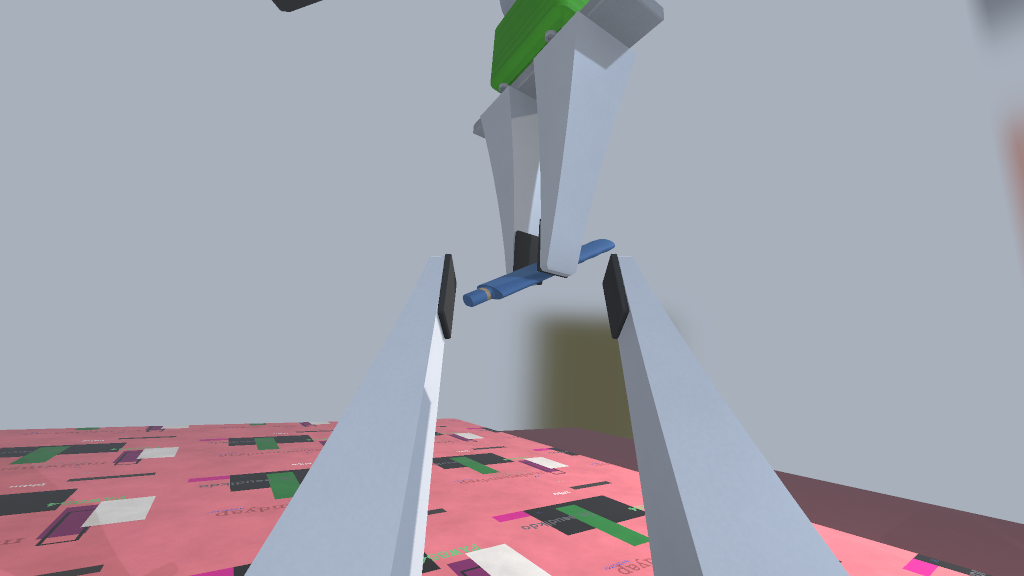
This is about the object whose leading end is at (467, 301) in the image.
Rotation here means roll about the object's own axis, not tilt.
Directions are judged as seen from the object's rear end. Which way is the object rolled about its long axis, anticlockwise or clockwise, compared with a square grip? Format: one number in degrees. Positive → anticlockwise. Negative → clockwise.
+20
